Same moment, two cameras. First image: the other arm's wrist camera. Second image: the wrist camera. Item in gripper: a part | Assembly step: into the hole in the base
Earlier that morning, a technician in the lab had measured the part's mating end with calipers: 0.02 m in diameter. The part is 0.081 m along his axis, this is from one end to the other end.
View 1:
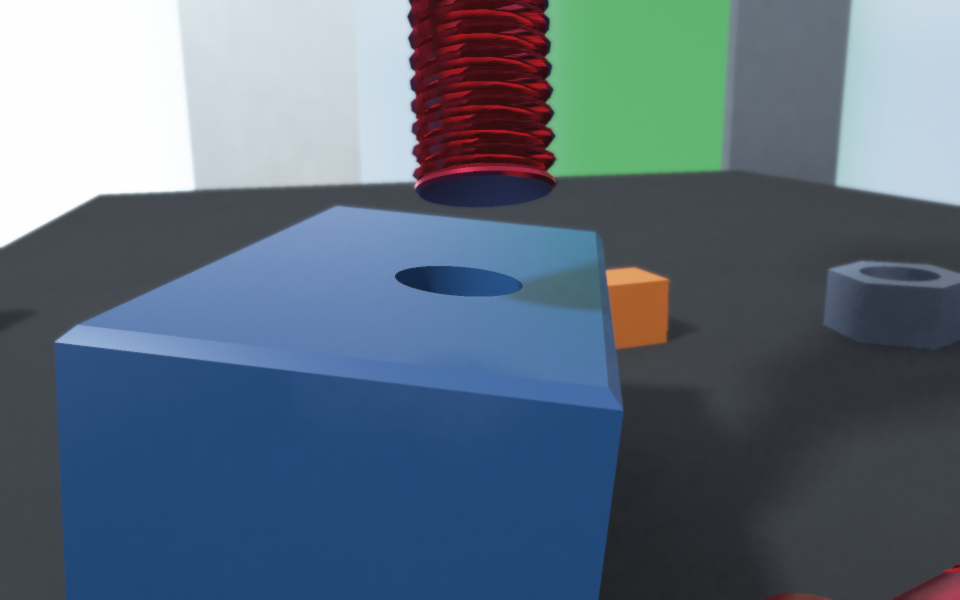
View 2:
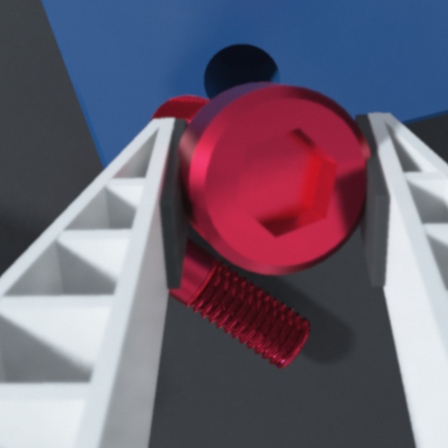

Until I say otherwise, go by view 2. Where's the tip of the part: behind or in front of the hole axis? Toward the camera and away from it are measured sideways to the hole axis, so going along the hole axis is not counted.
behind
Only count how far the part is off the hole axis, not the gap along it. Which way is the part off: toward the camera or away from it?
Away from the camera, 10.9 mm.
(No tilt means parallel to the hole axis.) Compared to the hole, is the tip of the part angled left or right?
Left.
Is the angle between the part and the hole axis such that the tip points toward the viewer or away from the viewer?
away
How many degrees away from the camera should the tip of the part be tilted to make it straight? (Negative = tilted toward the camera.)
-16.9°
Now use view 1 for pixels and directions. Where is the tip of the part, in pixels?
(485, 192)
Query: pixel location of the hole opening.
(459, 280)
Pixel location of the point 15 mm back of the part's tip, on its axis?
(481, 86)
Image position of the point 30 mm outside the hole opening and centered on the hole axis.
(474, 87)
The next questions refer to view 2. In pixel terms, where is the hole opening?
(241, 81)
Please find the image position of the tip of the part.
(185, 133)
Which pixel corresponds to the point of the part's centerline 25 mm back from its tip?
(207, 144)
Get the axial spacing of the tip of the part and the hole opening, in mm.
16.3
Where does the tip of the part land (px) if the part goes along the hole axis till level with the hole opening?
(189, 112)
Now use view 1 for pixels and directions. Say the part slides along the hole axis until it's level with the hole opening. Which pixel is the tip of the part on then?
(475, 308)
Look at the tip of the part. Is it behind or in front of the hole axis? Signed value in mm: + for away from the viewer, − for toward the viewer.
-16.4
